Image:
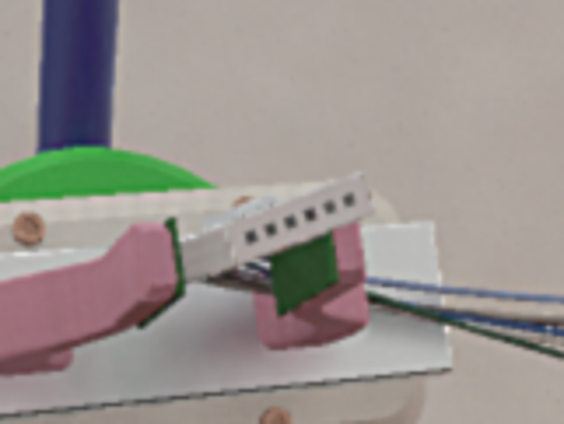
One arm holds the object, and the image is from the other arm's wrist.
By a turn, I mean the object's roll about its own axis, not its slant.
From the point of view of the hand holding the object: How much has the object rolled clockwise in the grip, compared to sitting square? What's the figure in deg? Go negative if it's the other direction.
+15
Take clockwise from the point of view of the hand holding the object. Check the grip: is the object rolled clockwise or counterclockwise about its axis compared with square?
Clockwise
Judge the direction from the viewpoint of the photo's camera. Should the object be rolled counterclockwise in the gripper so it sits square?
No
